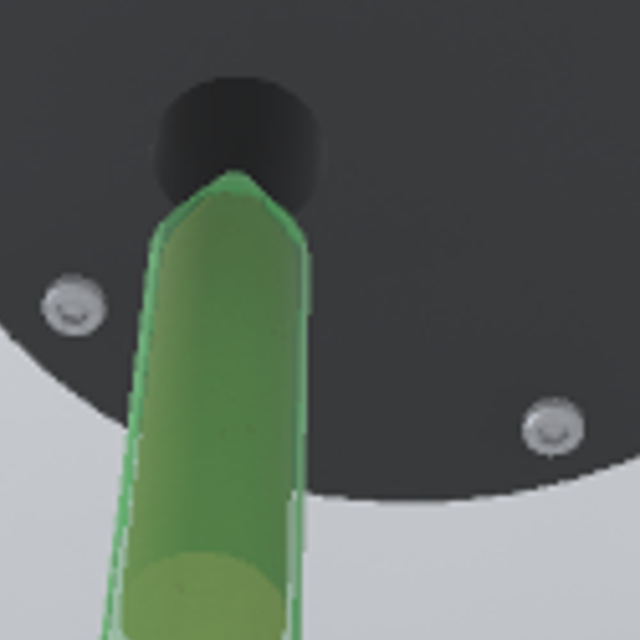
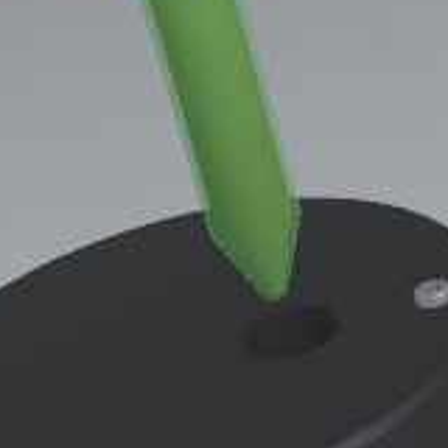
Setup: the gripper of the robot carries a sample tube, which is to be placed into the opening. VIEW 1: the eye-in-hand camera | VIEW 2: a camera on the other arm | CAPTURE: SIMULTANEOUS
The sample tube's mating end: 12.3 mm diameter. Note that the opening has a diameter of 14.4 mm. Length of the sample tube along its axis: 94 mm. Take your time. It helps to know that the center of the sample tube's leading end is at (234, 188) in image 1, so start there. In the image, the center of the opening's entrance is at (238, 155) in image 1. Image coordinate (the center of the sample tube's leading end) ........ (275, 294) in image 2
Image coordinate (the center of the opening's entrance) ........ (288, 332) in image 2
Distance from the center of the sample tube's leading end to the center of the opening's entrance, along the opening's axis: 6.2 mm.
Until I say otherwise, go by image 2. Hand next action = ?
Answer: It's lined up and straight, so push it straight in.
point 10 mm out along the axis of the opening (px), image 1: (234, 219)
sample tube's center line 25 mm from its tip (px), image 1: (221, 367)
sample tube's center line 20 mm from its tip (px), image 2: (238, 161)
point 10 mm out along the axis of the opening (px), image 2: (270, 268)
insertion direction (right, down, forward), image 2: [0.21, 0.88, 0.43]
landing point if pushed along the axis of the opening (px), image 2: (286, 334)
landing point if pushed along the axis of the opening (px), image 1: (237, 150)
